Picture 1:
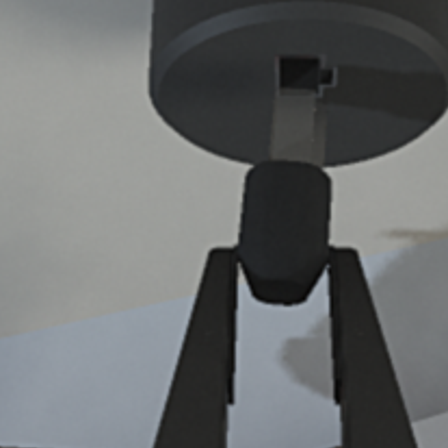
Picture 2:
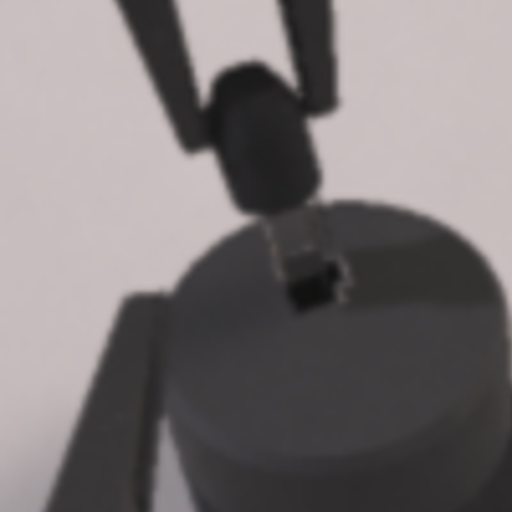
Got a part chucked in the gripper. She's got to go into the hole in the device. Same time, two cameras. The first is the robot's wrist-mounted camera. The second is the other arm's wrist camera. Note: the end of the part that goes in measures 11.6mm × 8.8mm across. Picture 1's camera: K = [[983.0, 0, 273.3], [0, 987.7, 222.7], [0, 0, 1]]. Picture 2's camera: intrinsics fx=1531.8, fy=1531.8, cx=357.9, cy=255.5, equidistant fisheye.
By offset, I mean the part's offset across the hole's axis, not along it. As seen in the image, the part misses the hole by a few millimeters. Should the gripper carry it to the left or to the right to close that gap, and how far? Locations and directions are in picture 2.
To the right, 0.8 mm
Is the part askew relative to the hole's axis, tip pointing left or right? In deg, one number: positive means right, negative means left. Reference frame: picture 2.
5.3
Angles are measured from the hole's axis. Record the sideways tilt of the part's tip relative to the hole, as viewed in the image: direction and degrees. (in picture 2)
Right, 5.3°
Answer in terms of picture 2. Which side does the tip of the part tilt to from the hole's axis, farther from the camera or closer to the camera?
closer
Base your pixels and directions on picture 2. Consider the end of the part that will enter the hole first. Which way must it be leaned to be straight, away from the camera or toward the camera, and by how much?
Away from the camera, 4.3°
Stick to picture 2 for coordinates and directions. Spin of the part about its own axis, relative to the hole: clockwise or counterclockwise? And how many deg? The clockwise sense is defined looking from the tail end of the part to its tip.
clockwise, 0.2°
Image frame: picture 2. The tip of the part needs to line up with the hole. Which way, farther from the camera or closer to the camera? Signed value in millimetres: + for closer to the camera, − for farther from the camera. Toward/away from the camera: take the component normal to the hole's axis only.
-0.3
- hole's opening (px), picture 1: (299,76)
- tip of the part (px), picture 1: (294,108)
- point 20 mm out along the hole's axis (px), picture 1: (301,181)
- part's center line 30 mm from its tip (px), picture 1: (281,267)
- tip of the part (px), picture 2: (297,255)
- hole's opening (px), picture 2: (307,280)
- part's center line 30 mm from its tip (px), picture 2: (250,105)
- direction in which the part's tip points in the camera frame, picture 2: [0.20, 0.71, 0.67]
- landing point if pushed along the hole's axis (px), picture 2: (302,282)
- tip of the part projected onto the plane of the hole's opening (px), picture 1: (294,77)
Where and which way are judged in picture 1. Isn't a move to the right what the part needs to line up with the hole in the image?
Yes
